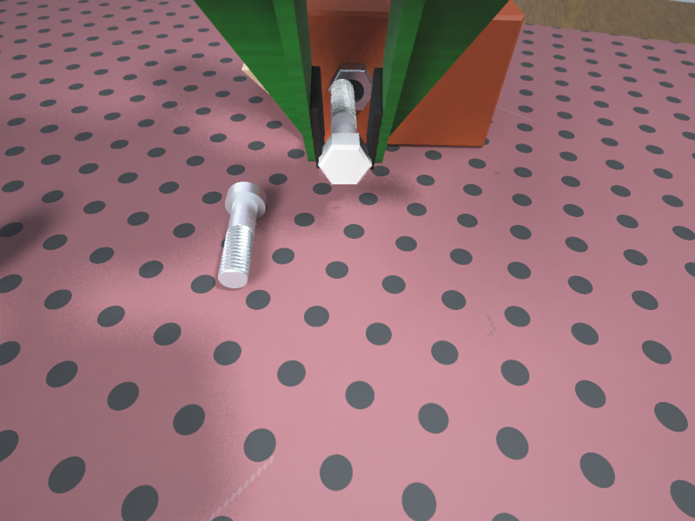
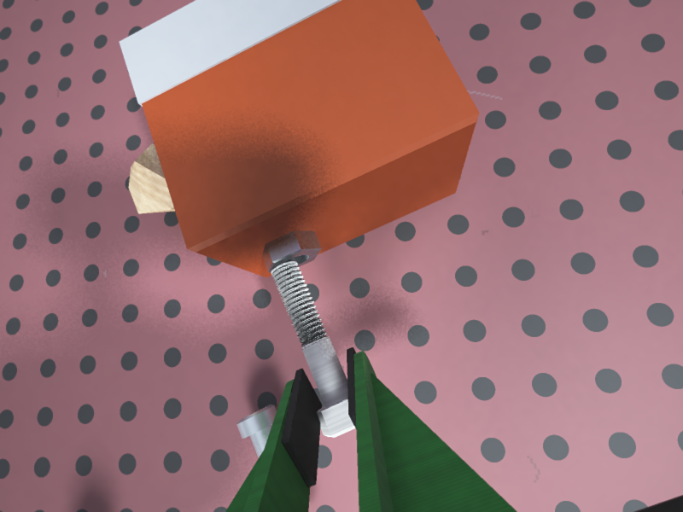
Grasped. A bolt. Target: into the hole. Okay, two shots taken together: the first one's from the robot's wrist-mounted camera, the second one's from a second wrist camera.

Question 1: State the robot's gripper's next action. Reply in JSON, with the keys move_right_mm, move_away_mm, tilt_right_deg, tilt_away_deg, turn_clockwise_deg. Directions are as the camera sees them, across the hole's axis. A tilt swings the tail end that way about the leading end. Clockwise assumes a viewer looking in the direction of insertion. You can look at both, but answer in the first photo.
{"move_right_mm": 3.4, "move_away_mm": 0.6, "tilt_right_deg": -2, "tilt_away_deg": 0, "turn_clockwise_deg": 0}
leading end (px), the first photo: [342, 90]
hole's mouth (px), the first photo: [352, 91]
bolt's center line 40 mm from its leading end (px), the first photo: [345, 157]
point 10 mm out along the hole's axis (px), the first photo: [352, 105]
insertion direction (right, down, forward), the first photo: [0.01, -0.75, 0.66]
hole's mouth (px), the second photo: [295, 261]
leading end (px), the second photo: [283, 267]
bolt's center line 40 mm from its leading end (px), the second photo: [342, 408]
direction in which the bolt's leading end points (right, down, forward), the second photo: [-0.40, -0.88, 0.24]
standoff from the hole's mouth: 0 mm
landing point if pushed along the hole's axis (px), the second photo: [283, 266]
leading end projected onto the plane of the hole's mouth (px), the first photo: [342, 89]
